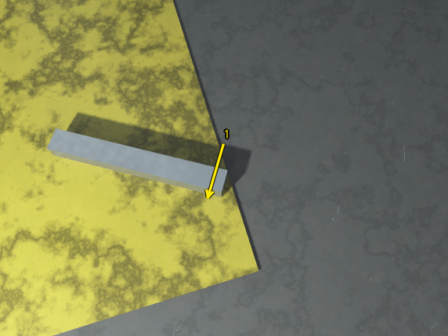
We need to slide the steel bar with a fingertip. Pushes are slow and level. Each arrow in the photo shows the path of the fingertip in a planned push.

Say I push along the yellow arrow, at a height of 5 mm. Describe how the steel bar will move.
It slides, and turns clockwise by about 20° (seen from above).
